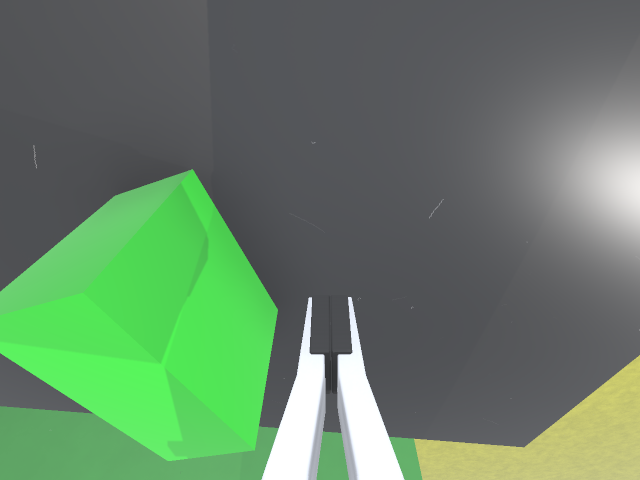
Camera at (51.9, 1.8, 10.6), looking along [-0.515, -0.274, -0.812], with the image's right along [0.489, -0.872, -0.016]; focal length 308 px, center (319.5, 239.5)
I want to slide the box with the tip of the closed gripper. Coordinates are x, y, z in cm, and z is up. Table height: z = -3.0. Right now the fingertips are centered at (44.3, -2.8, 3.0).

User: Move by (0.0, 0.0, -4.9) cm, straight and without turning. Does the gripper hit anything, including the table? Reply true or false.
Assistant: false
